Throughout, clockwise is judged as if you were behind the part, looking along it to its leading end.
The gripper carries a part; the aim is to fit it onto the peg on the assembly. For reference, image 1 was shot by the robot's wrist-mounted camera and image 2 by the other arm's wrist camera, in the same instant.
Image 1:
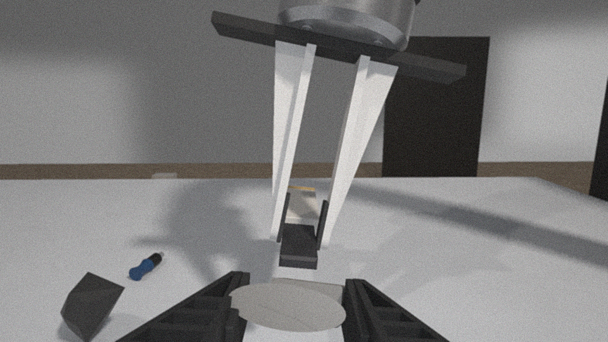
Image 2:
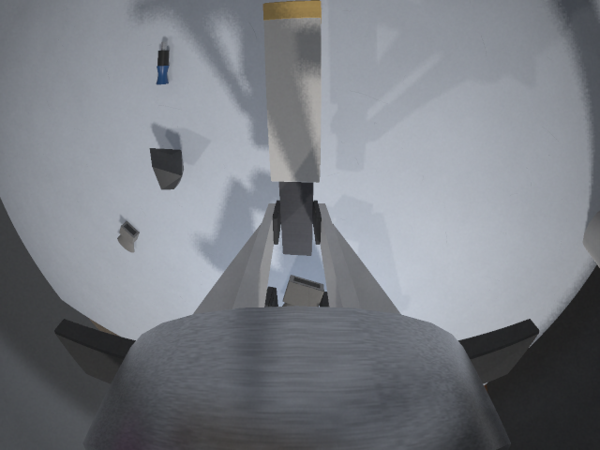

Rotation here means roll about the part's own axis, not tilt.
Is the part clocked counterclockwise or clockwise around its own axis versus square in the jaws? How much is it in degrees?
3 degrees clockwise

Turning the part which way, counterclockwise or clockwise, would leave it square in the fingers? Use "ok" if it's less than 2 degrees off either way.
Counterclockwise
